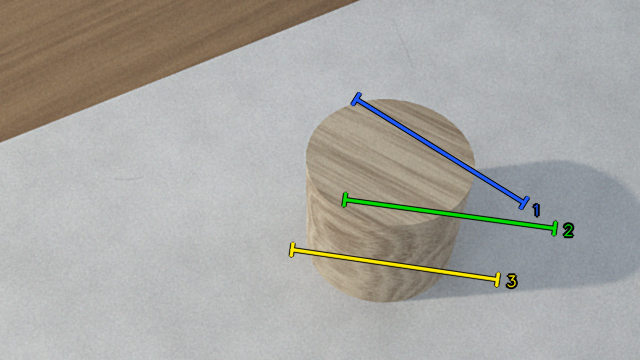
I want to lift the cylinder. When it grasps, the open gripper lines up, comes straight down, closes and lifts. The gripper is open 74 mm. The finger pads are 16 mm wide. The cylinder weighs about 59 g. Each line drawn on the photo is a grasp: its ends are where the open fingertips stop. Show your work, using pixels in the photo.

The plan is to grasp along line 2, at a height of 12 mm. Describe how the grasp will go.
Open fingertips: [344, 199] and [554, 228]
Way in: a finger hits the cylinder at [344, 155].
Answer: A finger hits the cylinder on the way in.
